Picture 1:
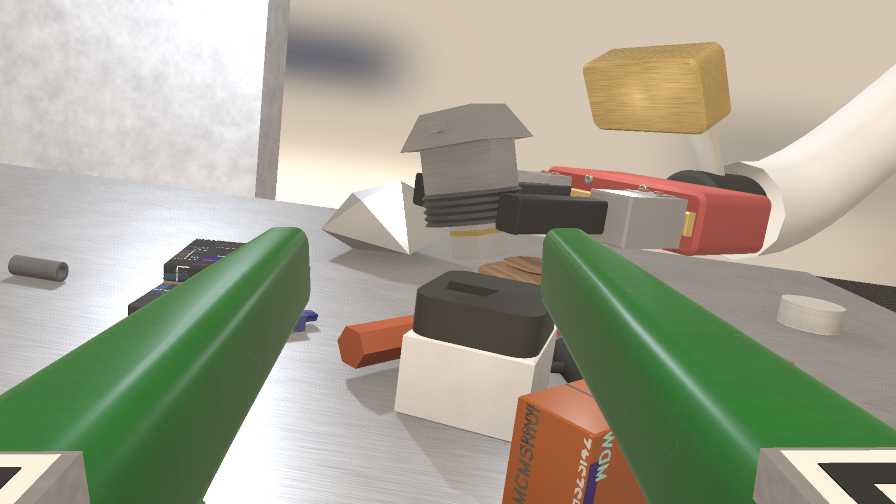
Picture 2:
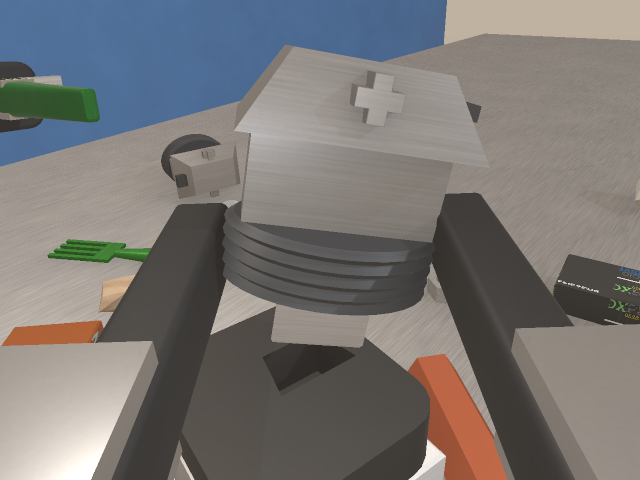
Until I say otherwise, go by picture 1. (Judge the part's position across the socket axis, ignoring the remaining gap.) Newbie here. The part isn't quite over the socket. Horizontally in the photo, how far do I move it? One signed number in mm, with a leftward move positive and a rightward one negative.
+1.2 mm
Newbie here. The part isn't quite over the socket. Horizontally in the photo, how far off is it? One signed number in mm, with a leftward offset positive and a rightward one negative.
-1.2 mm
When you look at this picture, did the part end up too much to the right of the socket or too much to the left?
right
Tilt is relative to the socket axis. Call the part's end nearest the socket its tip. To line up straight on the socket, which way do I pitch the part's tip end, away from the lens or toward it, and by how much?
Away from the lens, 4°
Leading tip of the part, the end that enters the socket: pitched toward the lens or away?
Toward the lens
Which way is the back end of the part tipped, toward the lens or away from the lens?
Away from the lens
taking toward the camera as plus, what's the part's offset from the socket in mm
-5.1 mm
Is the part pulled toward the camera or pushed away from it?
pushed
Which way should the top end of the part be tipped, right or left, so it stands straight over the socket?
It should be tipped right.
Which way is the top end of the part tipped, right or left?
It's tipped left.
